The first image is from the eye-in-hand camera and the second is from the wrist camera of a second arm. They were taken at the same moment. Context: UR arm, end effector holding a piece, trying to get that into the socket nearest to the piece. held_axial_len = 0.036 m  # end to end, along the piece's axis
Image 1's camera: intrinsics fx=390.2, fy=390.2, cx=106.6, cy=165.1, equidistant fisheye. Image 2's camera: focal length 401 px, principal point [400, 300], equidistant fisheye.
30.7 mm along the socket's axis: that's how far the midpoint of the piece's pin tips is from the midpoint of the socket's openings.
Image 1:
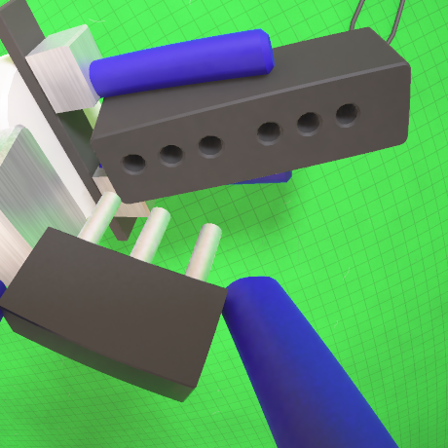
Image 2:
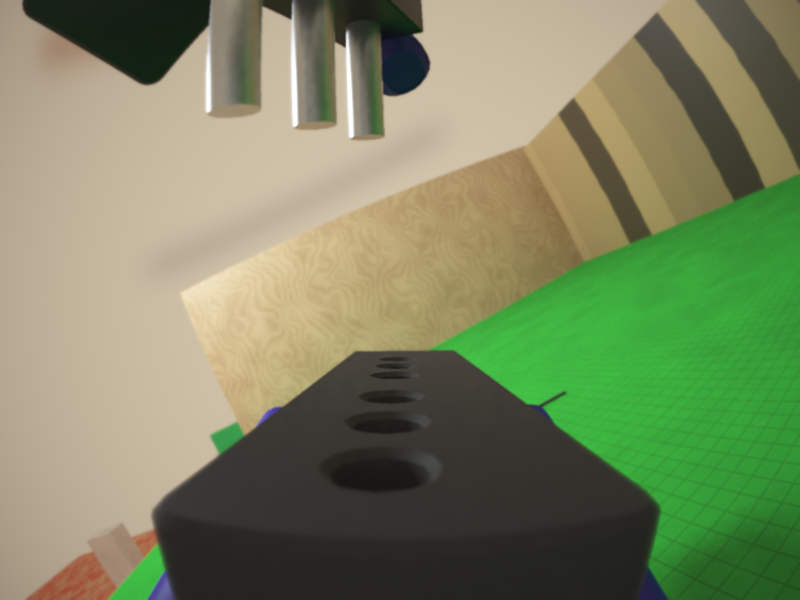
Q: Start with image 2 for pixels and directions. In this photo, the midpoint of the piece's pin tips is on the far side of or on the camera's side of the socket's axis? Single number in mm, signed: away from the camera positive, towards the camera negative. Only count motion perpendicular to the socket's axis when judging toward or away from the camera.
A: 1.8
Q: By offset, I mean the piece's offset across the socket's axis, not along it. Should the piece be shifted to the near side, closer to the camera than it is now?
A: Yes
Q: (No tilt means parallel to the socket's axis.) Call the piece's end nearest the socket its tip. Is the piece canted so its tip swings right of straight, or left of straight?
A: Right
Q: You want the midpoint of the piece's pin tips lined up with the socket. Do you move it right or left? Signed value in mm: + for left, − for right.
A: -7.4
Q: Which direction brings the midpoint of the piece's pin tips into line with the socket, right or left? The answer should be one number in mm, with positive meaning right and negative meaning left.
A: 7.4
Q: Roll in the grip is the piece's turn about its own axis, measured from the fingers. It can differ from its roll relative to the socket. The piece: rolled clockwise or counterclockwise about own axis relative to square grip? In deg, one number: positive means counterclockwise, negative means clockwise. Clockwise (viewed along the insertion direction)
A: 1.1
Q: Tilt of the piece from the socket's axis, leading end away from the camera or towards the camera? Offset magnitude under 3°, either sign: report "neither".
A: away
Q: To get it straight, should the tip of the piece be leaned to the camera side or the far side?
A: Lean it 15.8° to the camera side.
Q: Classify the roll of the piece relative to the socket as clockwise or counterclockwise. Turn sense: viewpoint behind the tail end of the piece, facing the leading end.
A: clockwise
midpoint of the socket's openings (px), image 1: [171, 156]
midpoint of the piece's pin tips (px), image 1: [160, 214]
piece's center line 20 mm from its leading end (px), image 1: [126, 287]
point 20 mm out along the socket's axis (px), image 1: [169, 204]
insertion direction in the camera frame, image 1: [0.15, -0.64, 0.75]
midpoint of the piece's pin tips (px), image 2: [315, 126]
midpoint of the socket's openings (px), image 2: [387, 421]
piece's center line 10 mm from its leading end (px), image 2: [313, 42]
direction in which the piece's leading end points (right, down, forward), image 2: [0.04, 0.97, 0.25]
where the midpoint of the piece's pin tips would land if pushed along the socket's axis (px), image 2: [312, 418]
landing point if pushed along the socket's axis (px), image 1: [166, 135]
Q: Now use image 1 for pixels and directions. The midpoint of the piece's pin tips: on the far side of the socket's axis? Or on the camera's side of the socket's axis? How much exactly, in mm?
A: 7.4 mm to the camera's side
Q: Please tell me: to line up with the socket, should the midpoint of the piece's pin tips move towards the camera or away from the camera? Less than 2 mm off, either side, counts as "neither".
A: away
